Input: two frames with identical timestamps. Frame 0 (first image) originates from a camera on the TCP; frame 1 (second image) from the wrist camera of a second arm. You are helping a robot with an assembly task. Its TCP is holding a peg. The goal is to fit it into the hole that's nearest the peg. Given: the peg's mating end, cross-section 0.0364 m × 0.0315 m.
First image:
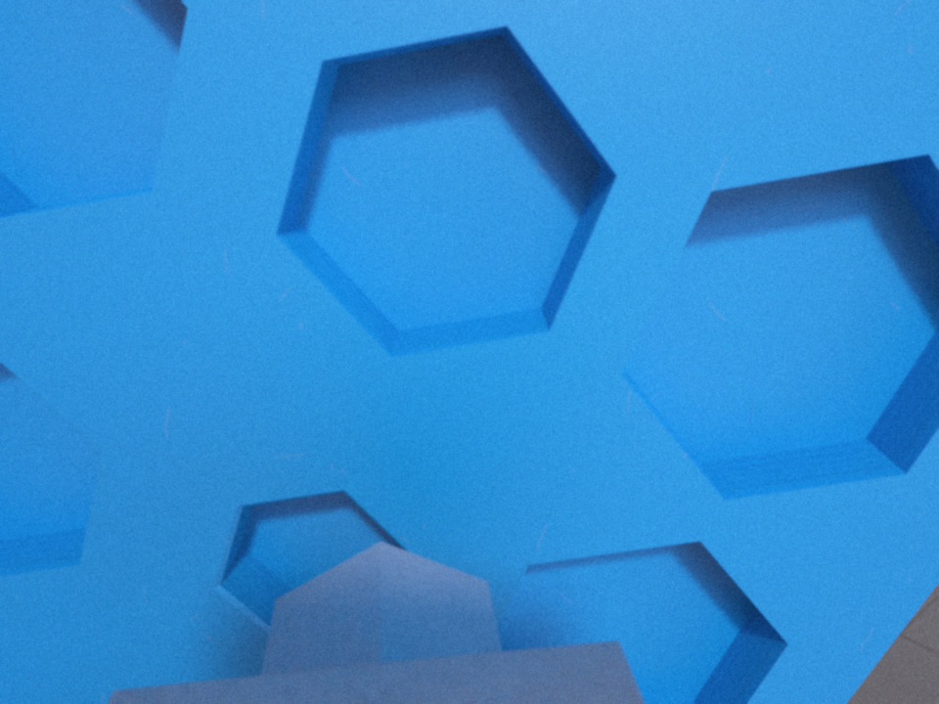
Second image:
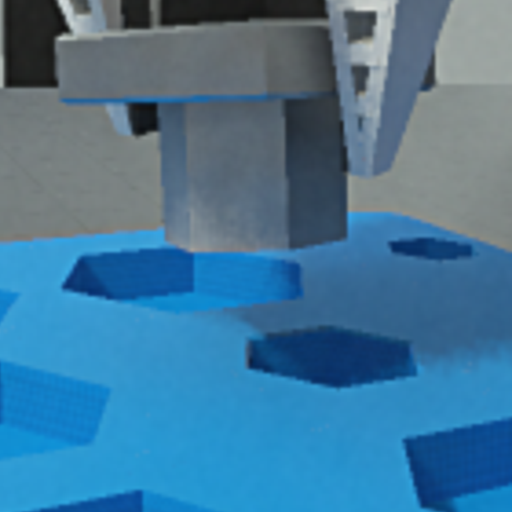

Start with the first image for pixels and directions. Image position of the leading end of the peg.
(386, 636)
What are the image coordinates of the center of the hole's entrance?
(314, 574)
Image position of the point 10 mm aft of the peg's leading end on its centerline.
(386, 691)
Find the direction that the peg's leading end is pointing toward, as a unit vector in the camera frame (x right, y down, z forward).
[-0.12, -0.39, 0.91]
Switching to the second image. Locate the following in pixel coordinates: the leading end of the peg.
(255, 240)
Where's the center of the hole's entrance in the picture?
(332, 354)
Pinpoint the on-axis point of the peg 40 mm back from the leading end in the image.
(247, 29)
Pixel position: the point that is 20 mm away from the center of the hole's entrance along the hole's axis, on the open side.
(337, 255)
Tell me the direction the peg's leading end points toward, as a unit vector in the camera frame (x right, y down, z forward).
[0.04, 0.97, 0.22]
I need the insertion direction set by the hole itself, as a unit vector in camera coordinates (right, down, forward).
[-0.03, 0.95, 0.32]
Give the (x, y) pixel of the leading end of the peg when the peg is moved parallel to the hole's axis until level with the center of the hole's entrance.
(251, 342)
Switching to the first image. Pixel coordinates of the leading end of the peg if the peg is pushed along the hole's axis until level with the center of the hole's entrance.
(399, 550)
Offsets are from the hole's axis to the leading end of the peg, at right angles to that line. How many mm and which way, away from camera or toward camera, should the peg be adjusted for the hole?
9.4 mm away from the camera.
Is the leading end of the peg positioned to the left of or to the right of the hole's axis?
Right
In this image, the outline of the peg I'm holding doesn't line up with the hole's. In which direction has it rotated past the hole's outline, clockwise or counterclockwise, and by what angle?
Counterclockwise, 20°.
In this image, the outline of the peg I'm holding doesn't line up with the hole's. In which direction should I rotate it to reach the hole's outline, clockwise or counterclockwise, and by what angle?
Clockwise, 20°.
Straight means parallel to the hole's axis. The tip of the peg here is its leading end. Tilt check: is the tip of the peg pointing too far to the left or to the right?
left
